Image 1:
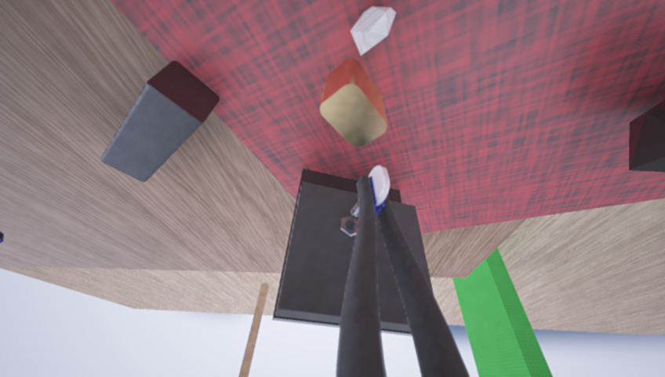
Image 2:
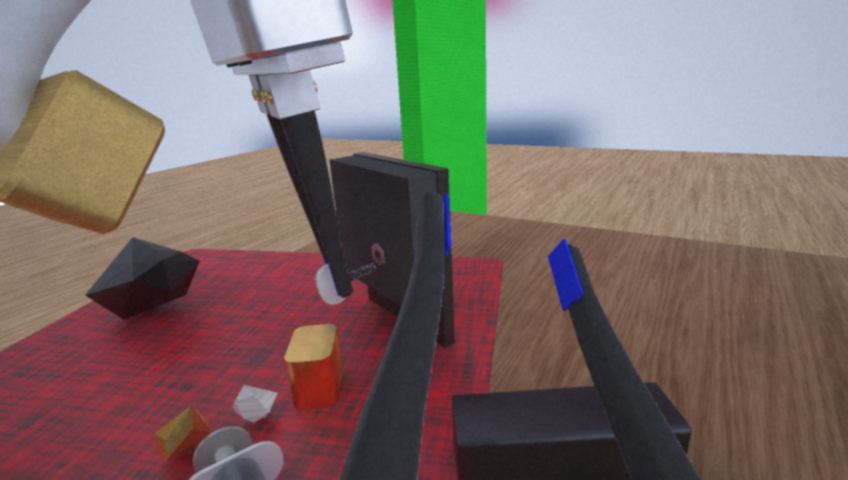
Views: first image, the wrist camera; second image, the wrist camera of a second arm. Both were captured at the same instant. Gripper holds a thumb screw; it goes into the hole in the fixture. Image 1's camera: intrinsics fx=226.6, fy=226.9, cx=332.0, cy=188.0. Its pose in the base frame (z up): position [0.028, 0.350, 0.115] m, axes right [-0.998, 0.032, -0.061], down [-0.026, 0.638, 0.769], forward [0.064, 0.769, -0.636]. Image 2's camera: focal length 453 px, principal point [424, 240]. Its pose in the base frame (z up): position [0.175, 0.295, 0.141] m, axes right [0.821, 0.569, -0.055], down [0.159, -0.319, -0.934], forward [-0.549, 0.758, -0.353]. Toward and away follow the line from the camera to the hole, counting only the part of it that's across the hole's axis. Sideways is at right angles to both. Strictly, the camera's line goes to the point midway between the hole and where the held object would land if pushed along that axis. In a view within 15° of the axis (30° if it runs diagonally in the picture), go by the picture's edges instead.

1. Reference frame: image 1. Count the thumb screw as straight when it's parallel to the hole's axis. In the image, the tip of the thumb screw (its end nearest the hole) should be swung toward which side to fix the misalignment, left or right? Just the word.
right
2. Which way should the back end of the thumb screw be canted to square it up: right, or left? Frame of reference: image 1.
It should be canted left.
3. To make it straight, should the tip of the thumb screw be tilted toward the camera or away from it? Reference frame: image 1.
The tip should be tilted 12° away from the camera.
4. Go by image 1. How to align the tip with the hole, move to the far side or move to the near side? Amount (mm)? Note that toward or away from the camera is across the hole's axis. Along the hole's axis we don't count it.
6.7 mm to the near side
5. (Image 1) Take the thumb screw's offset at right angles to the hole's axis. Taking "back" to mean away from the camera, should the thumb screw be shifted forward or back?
forward
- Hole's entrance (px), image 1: [350, 224]
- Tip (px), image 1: [354, 213]
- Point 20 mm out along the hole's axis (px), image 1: [363, 205]
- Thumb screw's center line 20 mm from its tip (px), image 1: [373, 189]
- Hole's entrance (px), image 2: [377, 254]
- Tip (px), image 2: [374, 266]
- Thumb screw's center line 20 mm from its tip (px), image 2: [339, 281]
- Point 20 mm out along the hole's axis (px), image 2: [344, 265]
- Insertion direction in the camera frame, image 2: [0.78, -0.26, 0.57]
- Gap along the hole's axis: 2.0 mm
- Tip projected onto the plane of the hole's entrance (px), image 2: [377, 265]
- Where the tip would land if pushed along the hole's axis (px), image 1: [353, 215]
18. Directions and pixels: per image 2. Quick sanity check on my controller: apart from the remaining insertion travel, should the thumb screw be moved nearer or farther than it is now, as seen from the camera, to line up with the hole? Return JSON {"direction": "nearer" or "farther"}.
{"direction": "nearer"}
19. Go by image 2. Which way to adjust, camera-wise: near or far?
Near.
